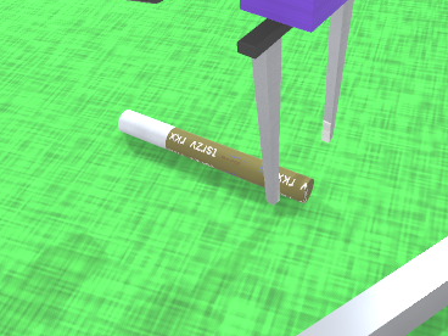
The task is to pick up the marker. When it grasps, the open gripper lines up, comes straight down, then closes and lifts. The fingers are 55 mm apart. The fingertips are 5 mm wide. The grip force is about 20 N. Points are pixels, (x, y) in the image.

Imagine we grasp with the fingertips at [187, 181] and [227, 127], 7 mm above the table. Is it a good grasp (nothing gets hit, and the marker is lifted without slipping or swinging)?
Yes
